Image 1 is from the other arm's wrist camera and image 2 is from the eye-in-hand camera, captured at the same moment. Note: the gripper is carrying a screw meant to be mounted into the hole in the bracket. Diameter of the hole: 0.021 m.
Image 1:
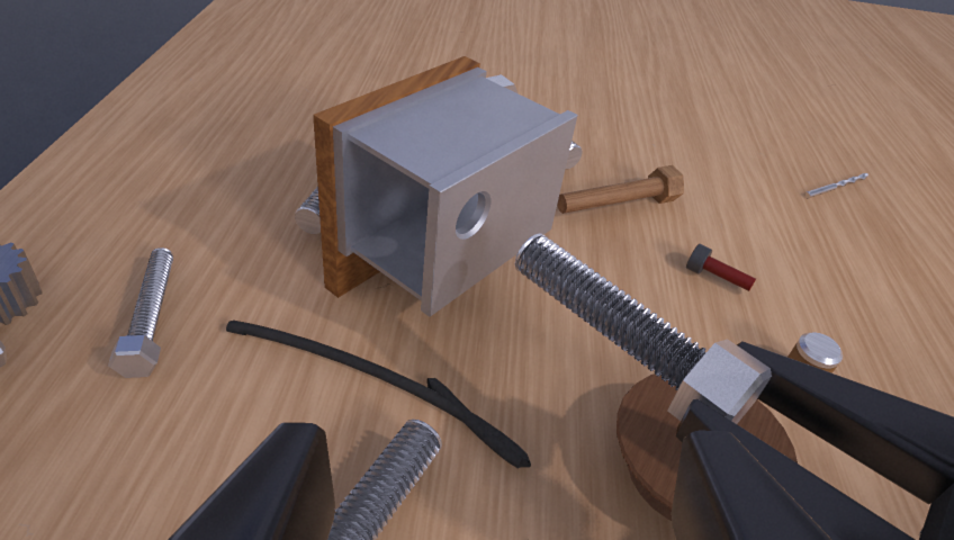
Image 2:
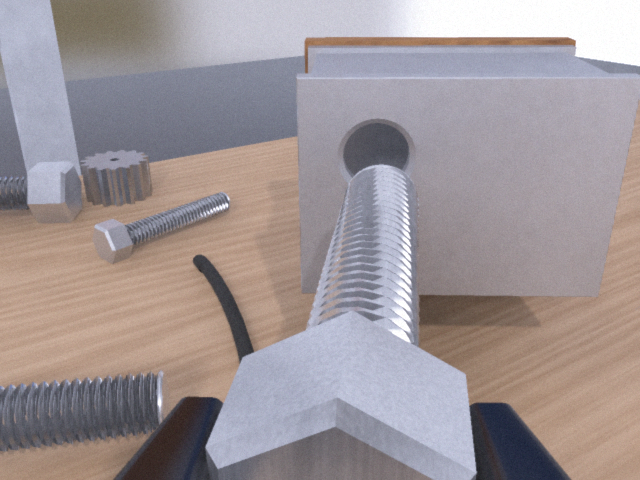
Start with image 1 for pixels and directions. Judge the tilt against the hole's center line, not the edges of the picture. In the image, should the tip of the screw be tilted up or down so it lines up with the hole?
down
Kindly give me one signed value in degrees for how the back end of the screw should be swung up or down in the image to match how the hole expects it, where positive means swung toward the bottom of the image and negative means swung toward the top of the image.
-4°
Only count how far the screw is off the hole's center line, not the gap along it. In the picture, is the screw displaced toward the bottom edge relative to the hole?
Yes
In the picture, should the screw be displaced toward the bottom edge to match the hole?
No
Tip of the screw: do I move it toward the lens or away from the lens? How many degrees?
Toward the lens, 4°
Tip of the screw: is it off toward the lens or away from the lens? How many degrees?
Away from the lens, 4°
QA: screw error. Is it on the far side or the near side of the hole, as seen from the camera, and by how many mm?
Far side, 1 mm
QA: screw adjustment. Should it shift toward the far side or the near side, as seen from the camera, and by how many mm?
Near side, 1 mm
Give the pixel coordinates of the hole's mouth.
(473, 215)
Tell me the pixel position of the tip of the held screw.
(529, 251)
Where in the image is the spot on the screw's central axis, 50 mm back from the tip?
(620, 317)
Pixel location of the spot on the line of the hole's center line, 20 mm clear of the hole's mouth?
(507, 236)
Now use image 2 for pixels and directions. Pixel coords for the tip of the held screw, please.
(381, 198)
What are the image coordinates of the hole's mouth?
(376, 157)
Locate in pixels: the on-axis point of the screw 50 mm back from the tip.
(368, 291)
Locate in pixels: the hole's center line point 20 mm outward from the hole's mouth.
(379, 178)
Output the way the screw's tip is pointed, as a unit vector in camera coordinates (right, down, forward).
[0.14, -0.44, 0.89]
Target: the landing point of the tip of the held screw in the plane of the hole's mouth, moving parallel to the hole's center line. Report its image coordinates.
(376, 160)
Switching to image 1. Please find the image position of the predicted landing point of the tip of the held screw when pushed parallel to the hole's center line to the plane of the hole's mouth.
(473, 217)
